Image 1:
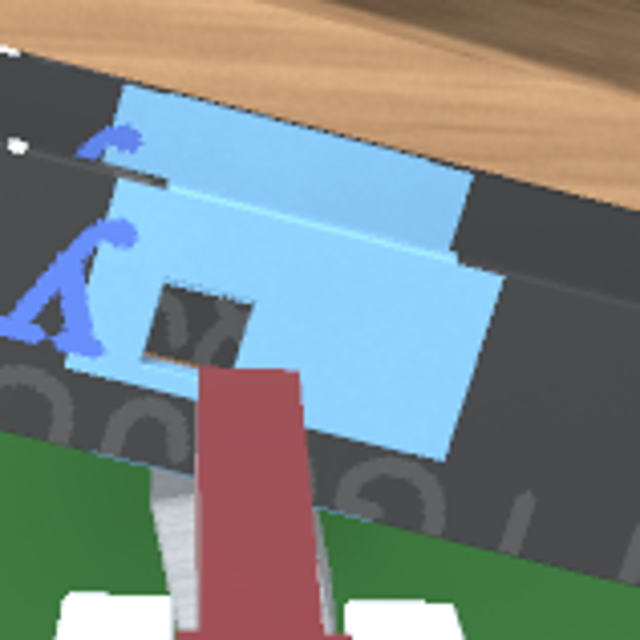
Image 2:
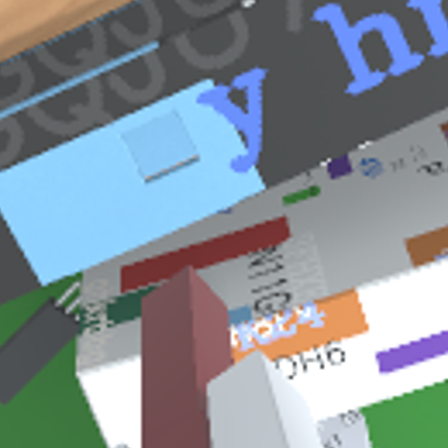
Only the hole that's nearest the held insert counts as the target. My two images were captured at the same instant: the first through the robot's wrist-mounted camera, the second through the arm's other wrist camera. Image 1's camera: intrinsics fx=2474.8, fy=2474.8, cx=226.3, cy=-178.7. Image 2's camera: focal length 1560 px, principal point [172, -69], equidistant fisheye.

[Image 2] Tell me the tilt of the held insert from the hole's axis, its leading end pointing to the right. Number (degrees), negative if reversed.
0
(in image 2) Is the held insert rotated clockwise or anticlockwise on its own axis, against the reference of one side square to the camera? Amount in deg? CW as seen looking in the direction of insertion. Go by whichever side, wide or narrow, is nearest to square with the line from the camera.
36° anticlockwise
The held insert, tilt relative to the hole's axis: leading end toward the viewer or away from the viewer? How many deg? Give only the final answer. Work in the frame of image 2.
1° away
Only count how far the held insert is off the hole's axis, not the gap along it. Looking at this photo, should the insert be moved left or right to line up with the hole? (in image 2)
It should be moved left.
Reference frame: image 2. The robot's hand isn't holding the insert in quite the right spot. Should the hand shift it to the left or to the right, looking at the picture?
It should shift it to the left.
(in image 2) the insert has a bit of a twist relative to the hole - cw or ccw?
ccw
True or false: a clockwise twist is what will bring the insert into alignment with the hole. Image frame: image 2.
True
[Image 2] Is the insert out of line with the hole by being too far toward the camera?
No
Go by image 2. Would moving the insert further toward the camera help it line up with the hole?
Yes
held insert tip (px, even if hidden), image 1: [247, 411]
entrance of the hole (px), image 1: [198, 333]
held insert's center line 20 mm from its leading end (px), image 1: [253, 546]
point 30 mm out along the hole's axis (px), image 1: [202, 495]
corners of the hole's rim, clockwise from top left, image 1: [165, 279], [256, 302], [231, 386], [140, 363]
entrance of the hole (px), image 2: [159, 147]
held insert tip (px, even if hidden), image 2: [184, 301]
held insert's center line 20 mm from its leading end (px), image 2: [188, 380]
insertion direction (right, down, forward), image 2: [-0.02, -0.25, 0.97]
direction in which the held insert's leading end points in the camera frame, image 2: [-0.02, -0.23, 0.97]
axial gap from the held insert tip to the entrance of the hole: 31 mm
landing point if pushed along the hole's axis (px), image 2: [177, 199]
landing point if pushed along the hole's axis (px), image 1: [237, 251]
